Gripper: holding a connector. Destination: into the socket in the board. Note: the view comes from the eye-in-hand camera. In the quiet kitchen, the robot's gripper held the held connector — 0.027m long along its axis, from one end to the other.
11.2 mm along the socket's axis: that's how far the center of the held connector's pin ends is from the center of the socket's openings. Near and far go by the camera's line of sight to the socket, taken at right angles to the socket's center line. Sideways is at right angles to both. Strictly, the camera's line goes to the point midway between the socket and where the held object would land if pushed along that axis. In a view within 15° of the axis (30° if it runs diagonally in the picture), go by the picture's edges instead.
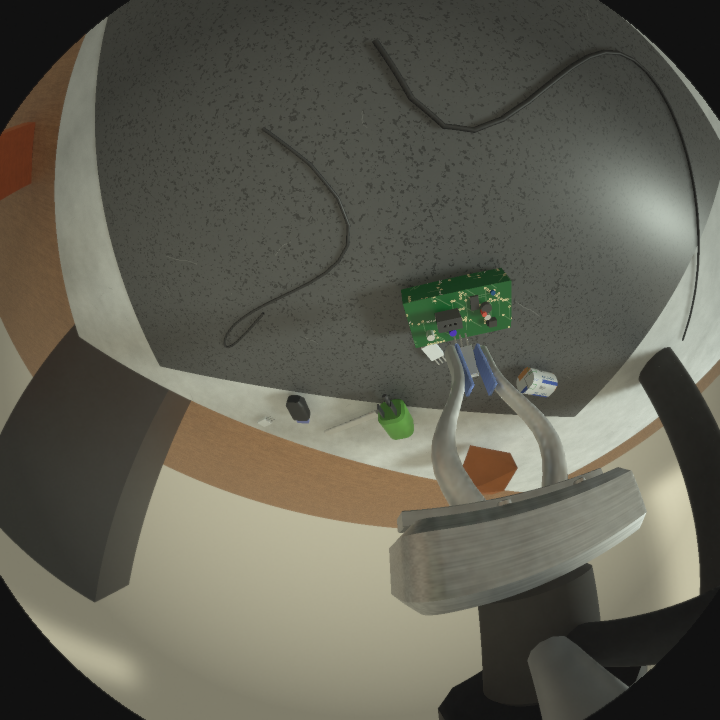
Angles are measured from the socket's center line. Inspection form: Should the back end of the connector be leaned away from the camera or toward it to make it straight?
The back end should be leaned 17.1° toward the camera.
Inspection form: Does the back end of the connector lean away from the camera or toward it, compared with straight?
The back end leans 17.1° away from the camera.
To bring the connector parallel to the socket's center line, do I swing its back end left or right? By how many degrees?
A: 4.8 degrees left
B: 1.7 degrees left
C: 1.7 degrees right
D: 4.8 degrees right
D
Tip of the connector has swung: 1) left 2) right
2
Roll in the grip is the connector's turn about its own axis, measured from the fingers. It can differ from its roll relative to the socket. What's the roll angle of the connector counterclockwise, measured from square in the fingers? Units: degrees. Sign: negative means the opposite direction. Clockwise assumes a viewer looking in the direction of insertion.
30.7
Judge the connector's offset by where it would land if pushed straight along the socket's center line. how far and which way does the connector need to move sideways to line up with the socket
3.9 mm left
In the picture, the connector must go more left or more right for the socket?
More left
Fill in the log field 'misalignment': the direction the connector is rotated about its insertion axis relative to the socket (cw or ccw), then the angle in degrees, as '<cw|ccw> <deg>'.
ccw 10.0
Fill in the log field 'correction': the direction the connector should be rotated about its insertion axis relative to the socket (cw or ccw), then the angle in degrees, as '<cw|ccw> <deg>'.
cw 10.0
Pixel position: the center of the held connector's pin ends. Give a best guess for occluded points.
[459, 335]
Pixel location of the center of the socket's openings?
[450, 325]
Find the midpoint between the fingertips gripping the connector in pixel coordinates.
[465, 349]
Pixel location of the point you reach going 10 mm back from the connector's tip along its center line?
[463, 349]
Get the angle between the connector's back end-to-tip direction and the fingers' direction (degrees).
18.8
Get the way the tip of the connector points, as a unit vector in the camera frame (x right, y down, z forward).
[-0.01, -0.88, 0.48]
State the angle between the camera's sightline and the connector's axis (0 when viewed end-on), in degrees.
59.7
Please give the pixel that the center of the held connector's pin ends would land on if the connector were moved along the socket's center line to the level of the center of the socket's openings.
[456, 323]
